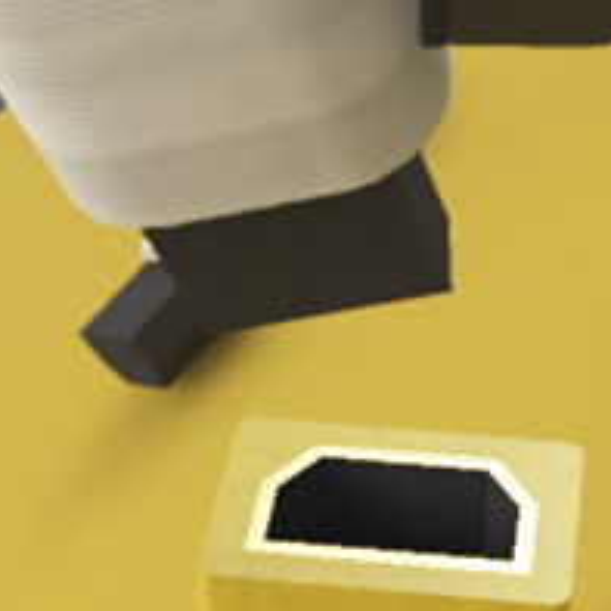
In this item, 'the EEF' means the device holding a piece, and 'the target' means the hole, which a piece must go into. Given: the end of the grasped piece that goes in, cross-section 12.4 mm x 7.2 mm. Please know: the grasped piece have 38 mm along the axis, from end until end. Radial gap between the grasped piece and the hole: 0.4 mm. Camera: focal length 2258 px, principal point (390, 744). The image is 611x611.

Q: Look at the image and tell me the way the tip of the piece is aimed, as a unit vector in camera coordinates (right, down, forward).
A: [0.27, 0.37, 0.89]

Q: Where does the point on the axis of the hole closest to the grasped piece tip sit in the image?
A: (402, 278)

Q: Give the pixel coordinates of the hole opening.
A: (396, 506)

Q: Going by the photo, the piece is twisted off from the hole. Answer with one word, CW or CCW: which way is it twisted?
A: CCW

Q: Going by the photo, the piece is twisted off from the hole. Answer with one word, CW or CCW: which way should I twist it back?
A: CW

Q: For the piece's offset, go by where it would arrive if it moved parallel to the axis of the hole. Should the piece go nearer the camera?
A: Yes

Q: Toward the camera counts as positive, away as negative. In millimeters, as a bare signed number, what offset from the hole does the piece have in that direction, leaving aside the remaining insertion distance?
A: -2.0

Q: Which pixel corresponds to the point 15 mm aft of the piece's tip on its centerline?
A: (226, 61)

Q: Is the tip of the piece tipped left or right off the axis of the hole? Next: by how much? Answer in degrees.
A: Right, 17 deg

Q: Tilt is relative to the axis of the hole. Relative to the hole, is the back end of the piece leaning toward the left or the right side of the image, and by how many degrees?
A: Toward the left side, 17 degrees

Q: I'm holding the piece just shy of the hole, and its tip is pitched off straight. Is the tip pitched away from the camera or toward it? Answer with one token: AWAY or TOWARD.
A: AWAY

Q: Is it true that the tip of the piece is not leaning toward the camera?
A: Yes
